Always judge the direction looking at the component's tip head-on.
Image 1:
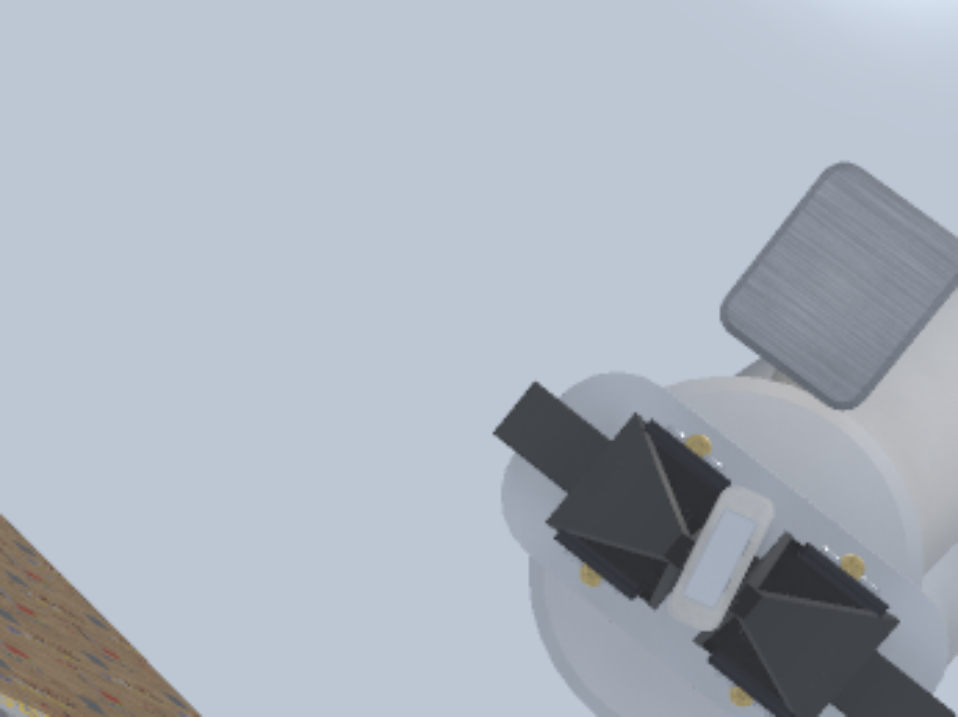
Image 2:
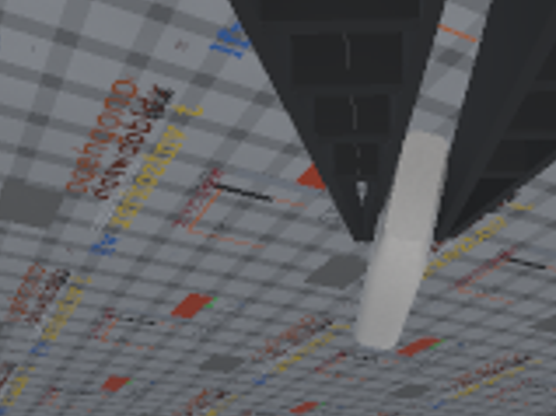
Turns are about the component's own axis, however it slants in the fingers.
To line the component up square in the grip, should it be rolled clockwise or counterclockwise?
clockwise
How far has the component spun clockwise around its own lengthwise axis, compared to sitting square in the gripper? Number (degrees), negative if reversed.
-14
